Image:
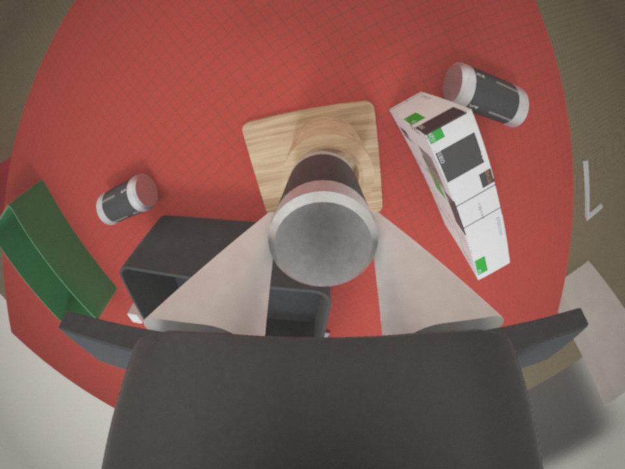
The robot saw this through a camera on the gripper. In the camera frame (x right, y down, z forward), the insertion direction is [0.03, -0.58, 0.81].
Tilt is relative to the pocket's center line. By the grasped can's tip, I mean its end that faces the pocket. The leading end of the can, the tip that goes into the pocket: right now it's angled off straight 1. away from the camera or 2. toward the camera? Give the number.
1
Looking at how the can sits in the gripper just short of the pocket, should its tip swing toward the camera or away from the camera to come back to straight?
Its tip should swing 7° toward the camera.
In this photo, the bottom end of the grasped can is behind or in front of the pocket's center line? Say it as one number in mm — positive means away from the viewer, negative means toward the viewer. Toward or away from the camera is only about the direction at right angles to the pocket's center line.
-3.2
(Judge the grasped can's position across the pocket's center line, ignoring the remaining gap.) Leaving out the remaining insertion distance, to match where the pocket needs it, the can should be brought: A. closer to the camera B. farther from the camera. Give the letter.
B
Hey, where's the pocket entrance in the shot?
[328, 179]
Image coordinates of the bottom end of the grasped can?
[322, 182]
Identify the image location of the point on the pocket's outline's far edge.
[329, 206]
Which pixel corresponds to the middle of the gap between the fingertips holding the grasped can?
[322, 216]
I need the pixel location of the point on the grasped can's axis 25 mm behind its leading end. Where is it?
[322, 202]
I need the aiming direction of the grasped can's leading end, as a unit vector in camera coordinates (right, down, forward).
[0.03, -0.48, 0.88]
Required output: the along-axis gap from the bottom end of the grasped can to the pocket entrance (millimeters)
10.9
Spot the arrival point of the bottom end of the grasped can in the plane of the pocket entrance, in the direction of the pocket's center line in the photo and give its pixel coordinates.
[322, 173]
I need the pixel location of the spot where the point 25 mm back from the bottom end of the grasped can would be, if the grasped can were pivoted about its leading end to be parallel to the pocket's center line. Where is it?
[323, 210]
